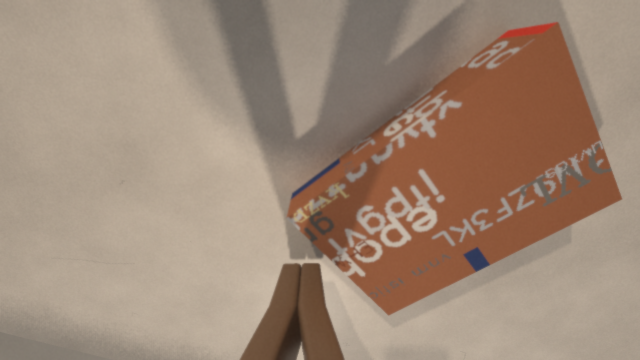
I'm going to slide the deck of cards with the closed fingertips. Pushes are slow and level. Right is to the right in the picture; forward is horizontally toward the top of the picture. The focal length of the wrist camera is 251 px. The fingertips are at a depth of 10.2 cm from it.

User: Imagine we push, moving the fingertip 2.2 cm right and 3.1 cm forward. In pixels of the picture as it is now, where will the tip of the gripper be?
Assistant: [361, 223]

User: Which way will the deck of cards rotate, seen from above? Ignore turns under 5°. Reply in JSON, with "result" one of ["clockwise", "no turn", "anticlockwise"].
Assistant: {"result": "clockwise"}
